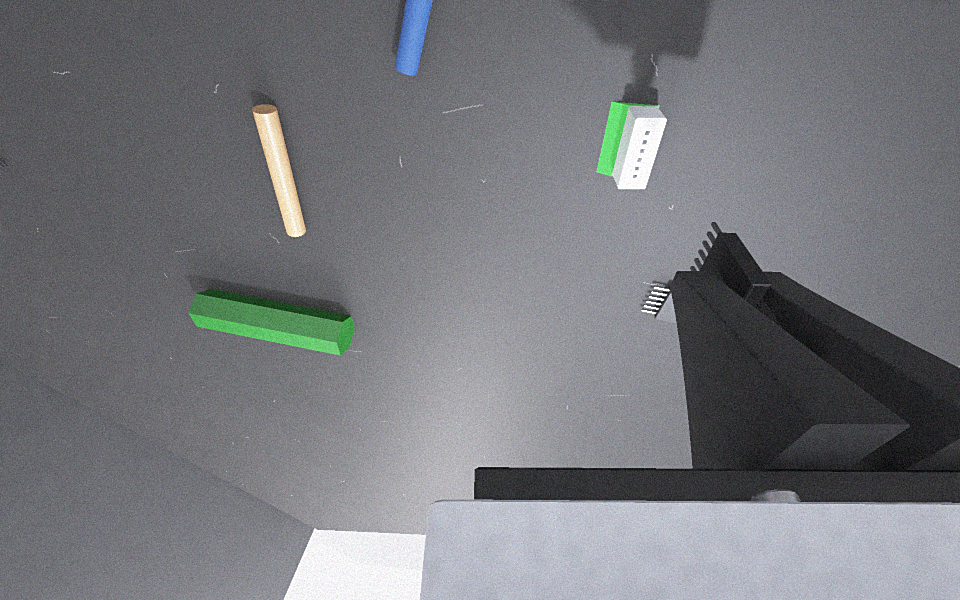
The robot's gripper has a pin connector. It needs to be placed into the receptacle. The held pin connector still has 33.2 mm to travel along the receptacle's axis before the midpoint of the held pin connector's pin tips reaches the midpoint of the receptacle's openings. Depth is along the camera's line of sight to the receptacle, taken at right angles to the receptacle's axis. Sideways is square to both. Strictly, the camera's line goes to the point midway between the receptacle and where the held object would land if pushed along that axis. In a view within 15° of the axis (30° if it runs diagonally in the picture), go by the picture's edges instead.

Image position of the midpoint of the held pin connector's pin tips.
(702, 246)
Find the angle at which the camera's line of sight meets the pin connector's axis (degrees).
45.7 degrees
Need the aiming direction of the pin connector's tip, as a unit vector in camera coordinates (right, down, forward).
[0.00, -0.71, 0.70]
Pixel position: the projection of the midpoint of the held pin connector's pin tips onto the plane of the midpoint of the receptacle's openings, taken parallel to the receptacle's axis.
(659, 173)
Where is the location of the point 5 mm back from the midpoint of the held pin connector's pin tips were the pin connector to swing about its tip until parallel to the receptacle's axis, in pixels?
(710, 260)
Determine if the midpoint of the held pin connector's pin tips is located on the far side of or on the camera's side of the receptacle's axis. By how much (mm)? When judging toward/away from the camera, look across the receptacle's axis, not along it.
far side, 8.4 mm
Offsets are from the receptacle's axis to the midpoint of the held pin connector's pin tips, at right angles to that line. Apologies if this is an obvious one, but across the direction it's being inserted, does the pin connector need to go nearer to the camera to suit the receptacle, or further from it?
nearer
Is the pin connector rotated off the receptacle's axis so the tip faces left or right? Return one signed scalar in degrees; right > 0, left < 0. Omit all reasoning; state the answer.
0.0
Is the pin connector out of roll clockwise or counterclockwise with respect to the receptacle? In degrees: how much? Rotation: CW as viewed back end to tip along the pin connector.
0.0 degrees
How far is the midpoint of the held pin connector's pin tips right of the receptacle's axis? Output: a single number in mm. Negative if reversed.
1.9
